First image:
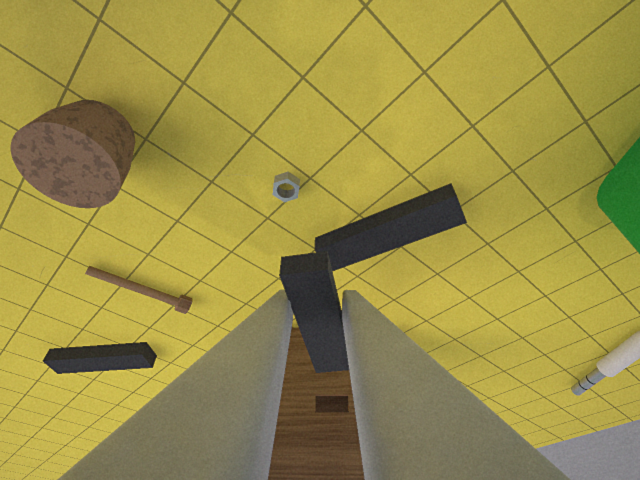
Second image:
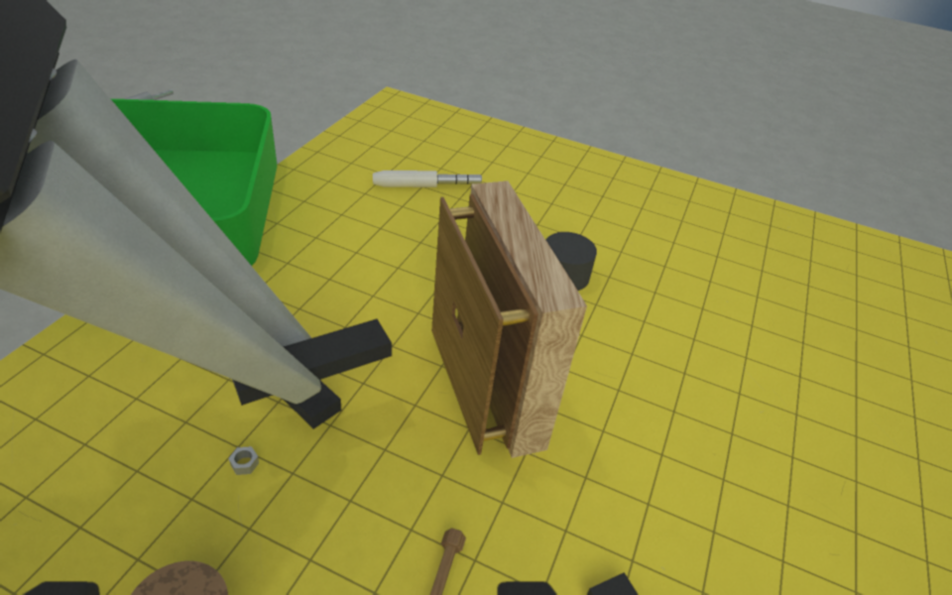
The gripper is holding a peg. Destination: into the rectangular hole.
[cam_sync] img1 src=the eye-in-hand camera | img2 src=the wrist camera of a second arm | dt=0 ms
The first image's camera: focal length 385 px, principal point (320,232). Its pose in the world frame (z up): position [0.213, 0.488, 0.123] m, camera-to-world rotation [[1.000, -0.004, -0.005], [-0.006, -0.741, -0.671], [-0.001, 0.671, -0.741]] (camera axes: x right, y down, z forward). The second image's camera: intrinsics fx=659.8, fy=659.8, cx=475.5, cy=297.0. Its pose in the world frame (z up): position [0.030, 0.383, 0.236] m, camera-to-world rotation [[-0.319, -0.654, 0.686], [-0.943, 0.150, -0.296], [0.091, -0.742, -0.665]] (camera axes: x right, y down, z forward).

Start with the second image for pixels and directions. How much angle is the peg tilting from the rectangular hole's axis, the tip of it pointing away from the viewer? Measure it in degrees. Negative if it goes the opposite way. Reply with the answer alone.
7
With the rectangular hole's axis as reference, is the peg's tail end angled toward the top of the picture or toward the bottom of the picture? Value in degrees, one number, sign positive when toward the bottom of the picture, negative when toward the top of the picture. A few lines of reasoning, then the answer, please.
Tip at (384,337)
50 mm back along its center line: (262,375)
If it were straight, that would be at (257,357)
The difference has a component of 18.6 px toward the bottom of the picture
At about 2.6 px/mm, that's 18.6 / 2.6 = 7.2 mm
Its tail end leans asin(7.2 / 50) = 8° that way, so its tip points toward the top of the picture
Final answer: 8
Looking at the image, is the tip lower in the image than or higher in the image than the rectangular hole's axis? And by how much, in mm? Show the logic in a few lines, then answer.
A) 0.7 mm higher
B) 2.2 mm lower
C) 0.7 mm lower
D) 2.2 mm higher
Tip at (384,337), rectangular hole at (457,320)
Gap along the axis ≈ 31.2 mm
Pushed straight in, it lands at (457,325)
Its miss has a component of 5.2 px toward the bottom of the picture
Scale that way ≈ 2.37 px/mm
Offset = 5.2 / 2.37 = 2.2 mm
Final answer: B
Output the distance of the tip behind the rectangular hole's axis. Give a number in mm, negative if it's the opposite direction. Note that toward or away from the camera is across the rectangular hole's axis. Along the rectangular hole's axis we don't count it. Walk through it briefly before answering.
The second image: tip at (384,337), rectangular hole at (457,320)
The first image: tip at (334,362), rectangular hole at (331,403)
Let g be the gap along the axis, d the offset away from the second image's camera, and s the offset downward in the second image
s ≈ 2.2 mm
In the second image it looks 30.7 mm out along the axis: 0.97 g + 0.25 d = 30.7
In the first image it looks -0.3 mm across the axis (right is positive): 0.63 d - 0.78 s = -0.3
Solving: g = 31.1 mm, d = 2.2 mm
Final answer: 2.2
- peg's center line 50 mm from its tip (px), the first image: (310,284)
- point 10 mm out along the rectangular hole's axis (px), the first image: (332,393)
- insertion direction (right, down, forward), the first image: [-0.01, 0.74, 0.67]
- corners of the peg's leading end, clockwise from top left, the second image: (377,318), (391,342), (392,356), (377,332)
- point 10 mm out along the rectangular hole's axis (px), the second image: (434,323)
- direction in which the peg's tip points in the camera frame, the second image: [0.87, -0.27, 0.40]
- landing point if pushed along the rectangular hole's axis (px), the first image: (331,396)
